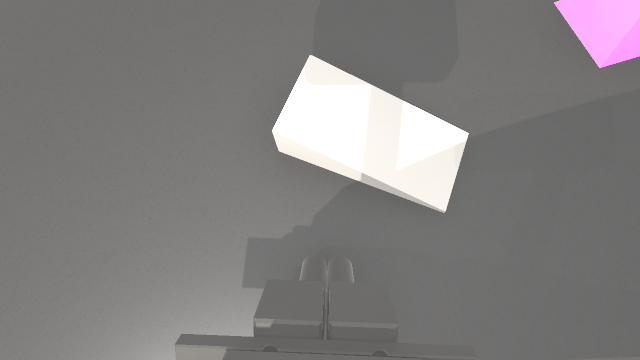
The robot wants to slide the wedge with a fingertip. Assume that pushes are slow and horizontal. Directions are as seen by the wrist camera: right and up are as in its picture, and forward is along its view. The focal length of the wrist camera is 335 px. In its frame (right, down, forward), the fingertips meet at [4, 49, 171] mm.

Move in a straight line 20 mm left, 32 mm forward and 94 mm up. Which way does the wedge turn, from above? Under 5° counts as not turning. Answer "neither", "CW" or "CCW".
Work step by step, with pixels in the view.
The push goes from [326, 274] to [292, 105].
In the view, it goes mostly up.
The center of mass is at [352, 128].
The push's line passes left of the center of mass.
Pushing up, left of the center of mass, turns it clockwise.
Answer: CW

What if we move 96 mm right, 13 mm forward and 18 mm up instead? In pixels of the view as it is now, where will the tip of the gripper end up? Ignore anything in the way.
[500, 236]
